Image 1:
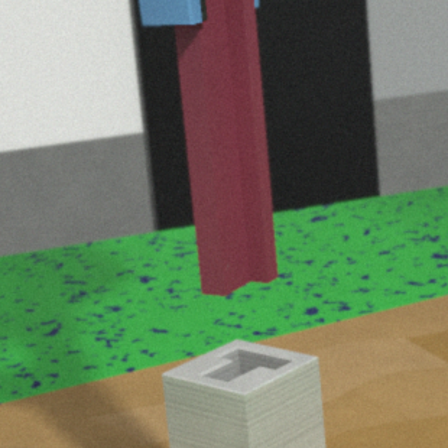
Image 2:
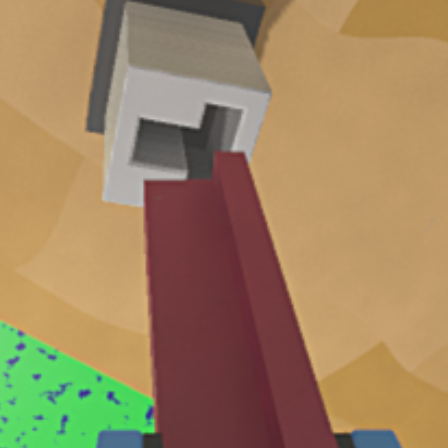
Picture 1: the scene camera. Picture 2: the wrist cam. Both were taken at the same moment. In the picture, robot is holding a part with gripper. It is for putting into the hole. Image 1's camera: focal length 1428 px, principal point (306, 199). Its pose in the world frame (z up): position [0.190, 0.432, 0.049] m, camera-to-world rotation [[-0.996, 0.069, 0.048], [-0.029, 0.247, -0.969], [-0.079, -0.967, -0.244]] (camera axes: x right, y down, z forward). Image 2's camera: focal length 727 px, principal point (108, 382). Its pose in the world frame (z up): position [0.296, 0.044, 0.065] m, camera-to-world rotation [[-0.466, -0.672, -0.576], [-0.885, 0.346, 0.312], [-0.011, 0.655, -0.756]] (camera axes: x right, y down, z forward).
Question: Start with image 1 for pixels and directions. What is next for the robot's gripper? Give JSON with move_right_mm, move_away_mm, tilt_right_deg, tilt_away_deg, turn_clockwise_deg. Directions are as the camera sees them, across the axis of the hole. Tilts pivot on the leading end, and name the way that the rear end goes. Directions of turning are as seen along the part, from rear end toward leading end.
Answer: {"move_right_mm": 0.3, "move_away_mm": -0.2, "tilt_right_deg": 0, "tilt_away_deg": 0, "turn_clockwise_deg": 11}
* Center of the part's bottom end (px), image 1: (231, 284)
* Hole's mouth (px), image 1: (240, 364)
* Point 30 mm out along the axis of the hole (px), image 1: (230, 261)
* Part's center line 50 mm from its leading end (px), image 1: (214, 104)
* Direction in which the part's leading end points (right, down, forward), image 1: [0.08, 0.97, 0.24]
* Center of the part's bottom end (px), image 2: (191, 197)
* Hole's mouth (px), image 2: (183, 149)
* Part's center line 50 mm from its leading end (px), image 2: (217, 358)
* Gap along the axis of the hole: 23.2 mm
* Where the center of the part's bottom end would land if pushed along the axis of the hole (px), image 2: (183, 148)
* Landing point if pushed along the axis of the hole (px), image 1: (239, 364)
